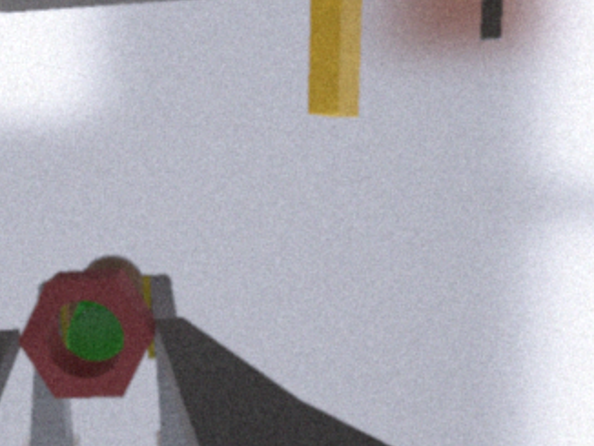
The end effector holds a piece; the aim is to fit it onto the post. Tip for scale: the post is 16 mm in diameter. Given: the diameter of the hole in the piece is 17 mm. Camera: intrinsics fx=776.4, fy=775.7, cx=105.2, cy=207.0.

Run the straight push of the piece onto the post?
Not yet. Swing the piece's tail end 4.8 degrees right, pivoting on its leading end. Shift the piece 1 mm right and 5 mm toward the bottom of the picture. Then push it straight on.
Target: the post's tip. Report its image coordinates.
[98, 340]
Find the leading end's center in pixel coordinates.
[94, 324]
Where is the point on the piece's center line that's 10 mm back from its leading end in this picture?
[87, 335]
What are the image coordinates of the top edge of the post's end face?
[98, 310]
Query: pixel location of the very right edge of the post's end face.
[128, 341]
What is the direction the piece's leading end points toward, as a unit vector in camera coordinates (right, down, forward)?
[0.14, -0.09, 0.99]
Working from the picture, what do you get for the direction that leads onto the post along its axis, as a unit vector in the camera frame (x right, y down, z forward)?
[0.05, -0.08, 1.00]
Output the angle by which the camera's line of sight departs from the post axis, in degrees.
14.7 degrees
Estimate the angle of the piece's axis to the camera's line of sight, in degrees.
16.1 degrees
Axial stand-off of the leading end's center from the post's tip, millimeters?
Can't tell exactly when looking along the axis: probably 0 to 9 mm. A side view would help.
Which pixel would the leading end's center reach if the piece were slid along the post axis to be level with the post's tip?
[96, 318]
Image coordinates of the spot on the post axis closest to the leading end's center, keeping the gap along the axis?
[96, 347]
